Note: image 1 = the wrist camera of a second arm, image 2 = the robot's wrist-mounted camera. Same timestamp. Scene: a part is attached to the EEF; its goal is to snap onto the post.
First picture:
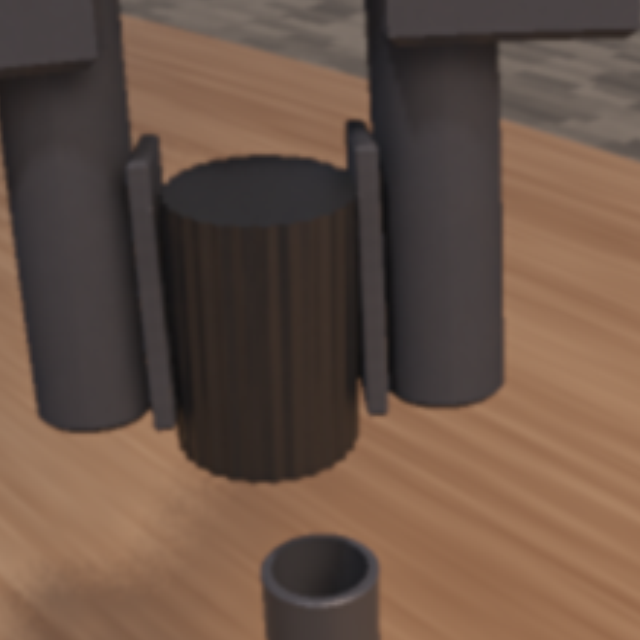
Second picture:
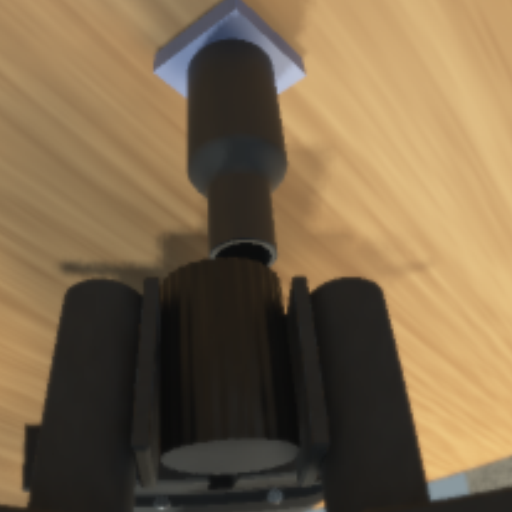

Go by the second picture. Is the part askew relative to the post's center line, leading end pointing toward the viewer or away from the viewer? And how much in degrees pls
toward, 1°
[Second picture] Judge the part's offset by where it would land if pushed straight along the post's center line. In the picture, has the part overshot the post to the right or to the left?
It has overshot to the left.
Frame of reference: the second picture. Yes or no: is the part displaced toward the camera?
Yes
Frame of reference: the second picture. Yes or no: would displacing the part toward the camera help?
No
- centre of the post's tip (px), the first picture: x=319, y=567
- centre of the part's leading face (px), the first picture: x=267, y=433
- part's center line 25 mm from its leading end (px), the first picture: x=259, y=202
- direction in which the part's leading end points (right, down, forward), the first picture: [0.02, 0.86, 0.51]
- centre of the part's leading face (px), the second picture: x=220, y=289
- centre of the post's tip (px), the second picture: x=243, y=258
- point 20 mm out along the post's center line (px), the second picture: x=249, y=363
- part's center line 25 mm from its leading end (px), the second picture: x=230, y=448
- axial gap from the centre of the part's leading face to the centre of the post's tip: 11 mm
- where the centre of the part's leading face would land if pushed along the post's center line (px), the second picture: x=218, y=231
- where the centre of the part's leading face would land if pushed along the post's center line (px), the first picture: x=273, y=522
